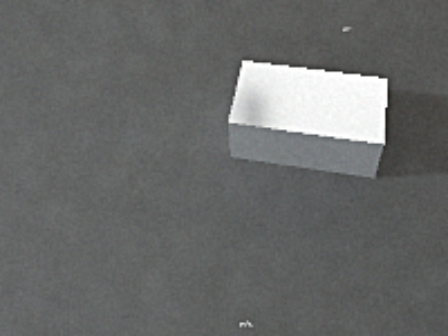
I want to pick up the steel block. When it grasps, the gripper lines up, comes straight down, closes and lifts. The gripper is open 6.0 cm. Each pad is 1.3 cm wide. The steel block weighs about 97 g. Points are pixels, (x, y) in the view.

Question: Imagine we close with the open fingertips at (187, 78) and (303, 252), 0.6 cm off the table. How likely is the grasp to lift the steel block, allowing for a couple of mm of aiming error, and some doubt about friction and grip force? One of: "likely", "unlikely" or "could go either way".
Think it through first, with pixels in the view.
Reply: Way in: clear.
The fingers overlap it by 1.0 cm from their tips.
They only catch its edge, so the first finger pushes it aside.
Answer: unlikely
